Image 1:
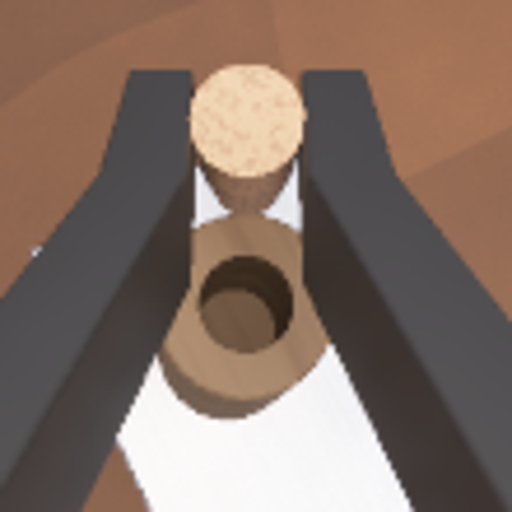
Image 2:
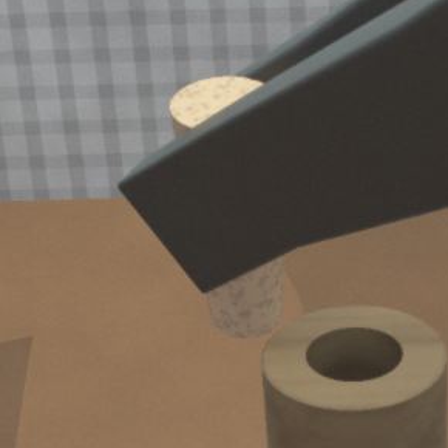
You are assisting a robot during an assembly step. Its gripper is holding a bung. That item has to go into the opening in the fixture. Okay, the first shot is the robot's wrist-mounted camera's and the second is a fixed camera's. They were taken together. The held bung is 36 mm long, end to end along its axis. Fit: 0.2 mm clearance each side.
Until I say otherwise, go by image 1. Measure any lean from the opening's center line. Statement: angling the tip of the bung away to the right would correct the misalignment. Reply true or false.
false
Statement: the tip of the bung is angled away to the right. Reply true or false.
true
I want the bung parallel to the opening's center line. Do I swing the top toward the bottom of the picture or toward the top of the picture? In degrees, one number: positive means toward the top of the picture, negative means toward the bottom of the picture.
0
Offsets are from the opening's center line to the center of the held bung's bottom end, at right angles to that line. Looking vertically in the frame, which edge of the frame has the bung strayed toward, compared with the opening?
The top edge
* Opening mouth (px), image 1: (246, 303)
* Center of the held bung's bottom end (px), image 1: (247, 182)
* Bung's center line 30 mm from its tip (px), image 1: (247, 132)
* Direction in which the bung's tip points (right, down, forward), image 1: [0.00, 0.37, 0.93]
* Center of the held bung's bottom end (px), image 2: (247, 317)
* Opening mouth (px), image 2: (354, 354)
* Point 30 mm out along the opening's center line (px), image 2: (347, 173)
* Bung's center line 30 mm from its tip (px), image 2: (227, 143)
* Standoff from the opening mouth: 1.5 mm
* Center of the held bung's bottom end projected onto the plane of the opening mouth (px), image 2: (247, 326)
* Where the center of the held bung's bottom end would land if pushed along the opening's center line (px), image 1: (246, 185)
